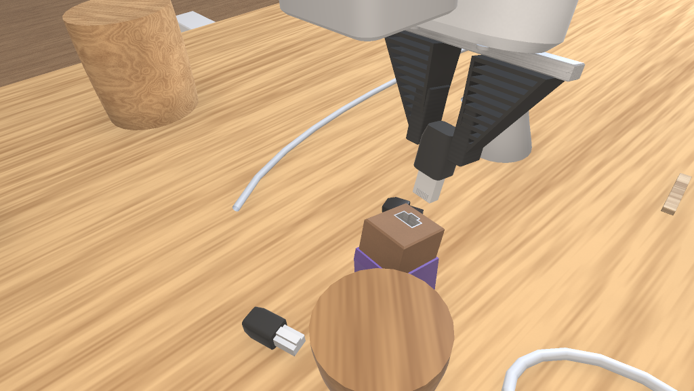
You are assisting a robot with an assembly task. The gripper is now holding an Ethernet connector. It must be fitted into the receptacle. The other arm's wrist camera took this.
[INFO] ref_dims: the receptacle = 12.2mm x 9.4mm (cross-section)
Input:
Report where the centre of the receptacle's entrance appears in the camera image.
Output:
x=407, y=219
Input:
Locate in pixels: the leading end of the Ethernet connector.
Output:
x=425, y=196
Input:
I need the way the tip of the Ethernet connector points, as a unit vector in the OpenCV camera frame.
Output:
[-0.16, 0.83, 0.54]
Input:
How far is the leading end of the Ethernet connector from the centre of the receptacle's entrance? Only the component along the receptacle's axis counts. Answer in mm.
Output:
18.3 mm
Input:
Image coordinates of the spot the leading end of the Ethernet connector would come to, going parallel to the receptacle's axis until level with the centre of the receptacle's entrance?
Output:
x=417, y=225
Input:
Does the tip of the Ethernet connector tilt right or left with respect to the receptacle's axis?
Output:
left
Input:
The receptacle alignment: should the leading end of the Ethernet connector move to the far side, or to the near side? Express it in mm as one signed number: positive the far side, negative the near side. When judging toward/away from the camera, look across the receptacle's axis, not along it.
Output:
3.7
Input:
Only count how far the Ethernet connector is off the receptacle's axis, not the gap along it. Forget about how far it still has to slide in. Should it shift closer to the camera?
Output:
No
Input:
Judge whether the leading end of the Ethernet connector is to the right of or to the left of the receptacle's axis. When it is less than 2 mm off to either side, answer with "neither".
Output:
right
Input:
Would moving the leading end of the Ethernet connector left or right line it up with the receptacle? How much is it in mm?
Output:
left, 5.4 mm
